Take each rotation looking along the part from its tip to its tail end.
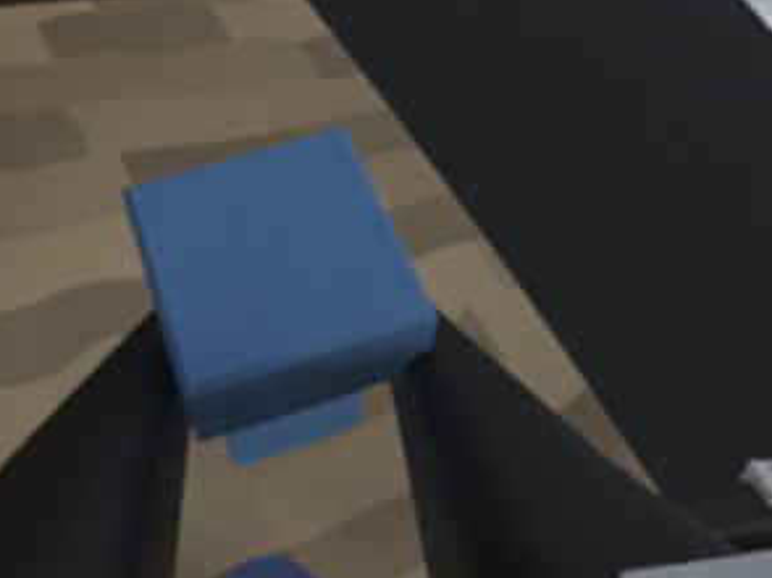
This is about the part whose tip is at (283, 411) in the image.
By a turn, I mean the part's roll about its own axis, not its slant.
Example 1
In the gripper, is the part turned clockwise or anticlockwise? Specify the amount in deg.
clockwise, 17 degrees
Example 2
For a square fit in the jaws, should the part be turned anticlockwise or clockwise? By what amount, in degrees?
anticlockwise, 17 degrees
